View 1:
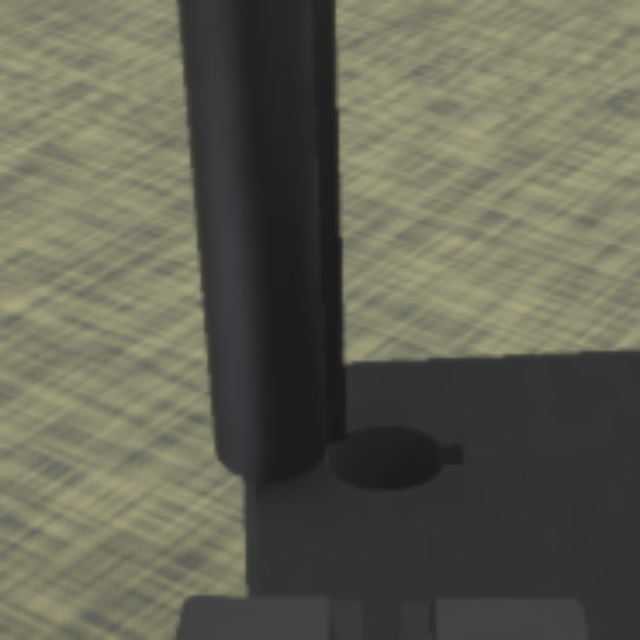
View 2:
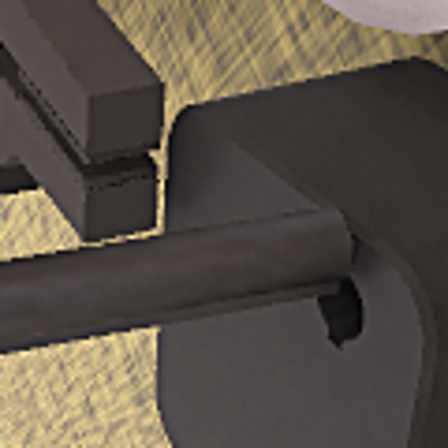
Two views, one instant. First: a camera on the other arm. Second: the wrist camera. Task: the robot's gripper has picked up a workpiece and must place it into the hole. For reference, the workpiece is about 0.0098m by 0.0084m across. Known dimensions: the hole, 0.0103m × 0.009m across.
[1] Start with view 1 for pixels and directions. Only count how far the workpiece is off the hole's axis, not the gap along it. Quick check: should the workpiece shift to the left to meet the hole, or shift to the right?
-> It should shift to the right.
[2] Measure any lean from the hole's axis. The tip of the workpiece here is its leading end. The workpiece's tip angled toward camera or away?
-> away
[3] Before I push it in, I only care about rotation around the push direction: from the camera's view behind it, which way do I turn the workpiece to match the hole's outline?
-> Clockwise
